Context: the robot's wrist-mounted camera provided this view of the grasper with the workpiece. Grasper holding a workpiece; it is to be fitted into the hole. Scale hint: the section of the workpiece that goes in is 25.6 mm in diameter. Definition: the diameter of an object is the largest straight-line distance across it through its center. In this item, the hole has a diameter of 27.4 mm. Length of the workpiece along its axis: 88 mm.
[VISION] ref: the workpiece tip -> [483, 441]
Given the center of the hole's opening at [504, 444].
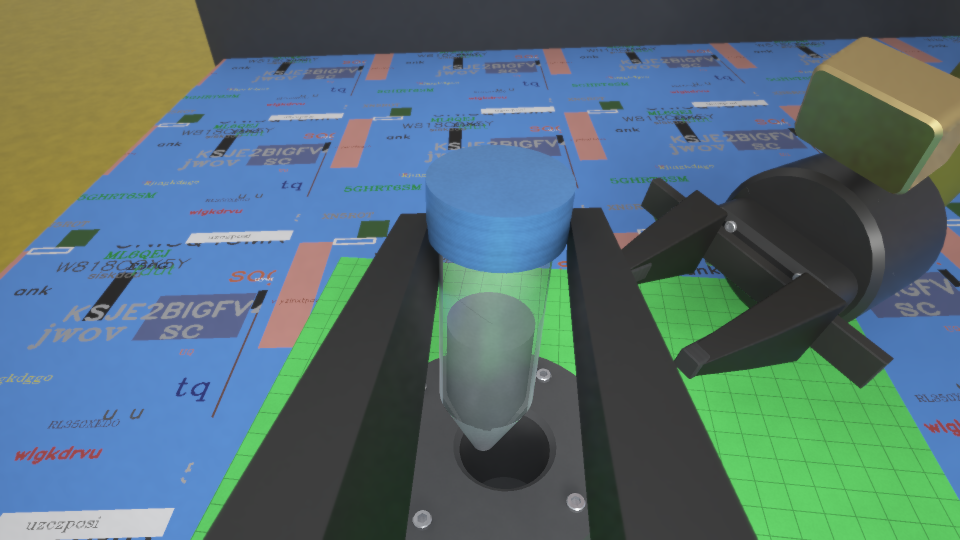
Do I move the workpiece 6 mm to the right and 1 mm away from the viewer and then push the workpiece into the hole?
No. Swing the workpiece's top 4° to the left, pivoting on its leading end. Then make that move, and slide it straight in.

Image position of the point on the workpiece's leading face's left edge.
[472, 441]

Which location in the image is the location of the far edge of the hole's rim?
[503, 407]

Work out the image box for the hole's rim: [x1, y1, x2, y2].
[459, 407, 550, 485]

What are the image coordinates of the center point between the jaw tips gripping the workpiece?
[501, 237]

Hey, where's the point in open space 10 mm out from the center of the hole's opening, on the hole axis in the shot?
[504, 423]

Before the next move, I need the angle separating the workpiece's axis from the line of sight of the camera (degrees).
36°

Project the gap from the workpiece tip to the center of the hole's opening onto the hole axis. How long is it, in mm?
3 mm

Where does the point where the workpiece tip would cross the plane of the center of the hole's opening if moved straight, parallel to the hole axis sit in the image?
[483, 448]
